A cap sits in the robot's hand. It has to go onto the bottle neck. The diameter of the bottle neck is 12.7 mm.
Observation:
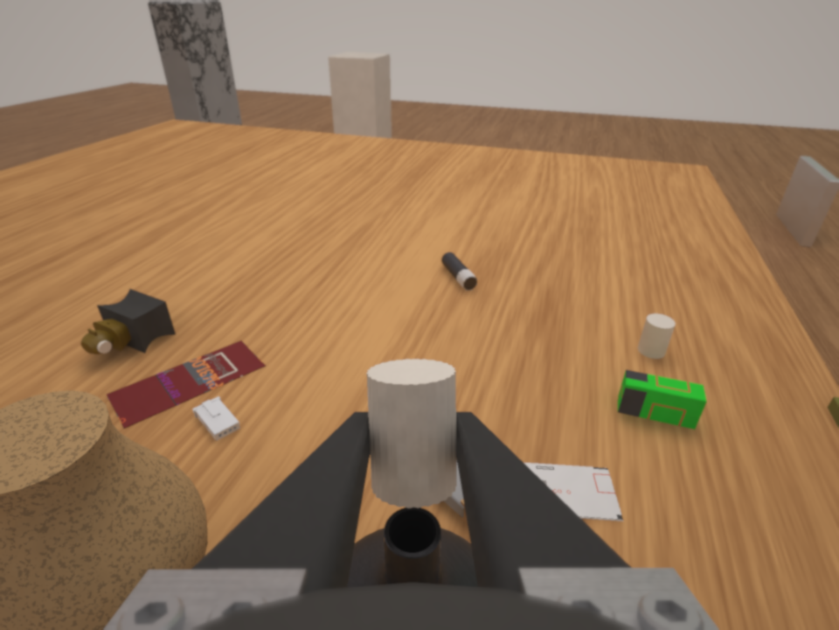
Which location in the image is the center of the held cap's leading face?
[414, 484]
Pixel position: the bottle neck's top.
[412, 530]
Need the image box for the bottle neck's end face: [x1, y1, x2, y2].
[383, 505, 441, 558]
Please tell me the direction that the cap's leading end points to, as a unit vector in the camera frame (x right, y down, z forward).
[0.02, 0.98, 0.18]
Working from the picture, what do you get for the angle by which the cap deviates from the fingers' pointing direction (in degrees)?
91
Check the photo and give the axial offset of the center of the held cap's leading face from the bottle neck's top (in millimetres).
7
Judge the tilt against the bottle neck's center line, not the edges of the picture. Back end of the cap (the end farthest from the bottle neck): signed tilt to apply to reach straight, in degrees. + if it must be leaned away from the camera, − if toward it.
-23°
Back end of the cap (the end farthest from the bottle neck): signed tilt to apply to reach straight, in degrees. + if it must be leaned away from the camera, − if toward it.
-23°
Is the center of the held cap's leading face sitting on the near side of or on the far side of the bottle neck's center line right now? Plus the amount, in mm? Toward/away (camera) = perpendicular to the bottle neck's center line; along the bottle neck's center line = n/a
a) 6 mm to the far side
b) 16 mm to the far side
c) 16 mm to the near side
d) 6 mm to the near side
a
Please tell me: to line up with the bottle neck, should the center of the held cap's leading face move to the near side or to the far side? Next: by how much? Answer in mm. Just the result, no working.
6 mm to the near side
